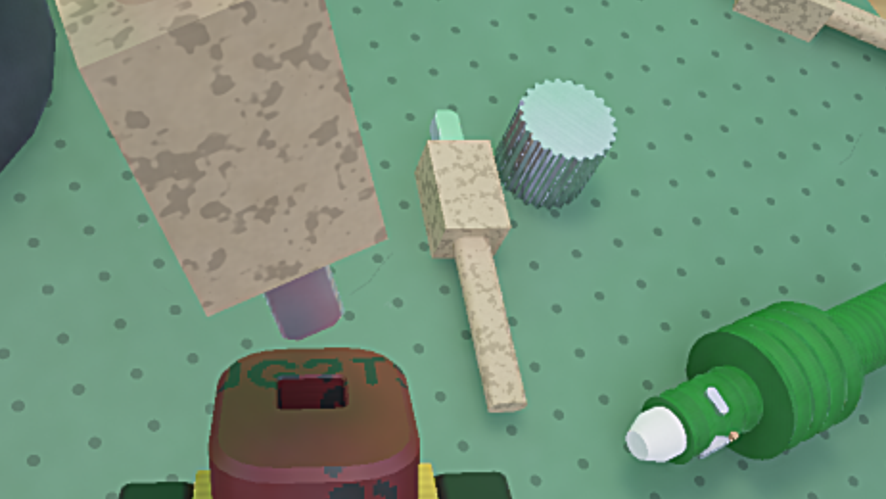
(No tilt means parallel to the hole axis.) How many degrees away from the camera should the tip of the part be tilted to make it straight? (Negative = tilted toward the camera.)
-27.9°
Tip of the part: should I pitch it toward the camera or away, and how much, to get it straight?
Toward, 27.9°
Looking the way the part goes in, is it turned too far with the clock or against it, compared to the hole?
Against it
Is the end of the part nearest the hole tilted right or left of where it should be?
right
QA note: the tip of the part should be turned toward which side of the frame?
Left
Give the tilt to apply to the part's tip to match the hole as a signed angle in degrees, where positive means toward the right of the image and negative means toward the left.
-12.9°
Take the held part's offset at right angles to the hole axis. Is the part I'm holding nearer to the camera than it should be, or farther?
It's farther than it should be.
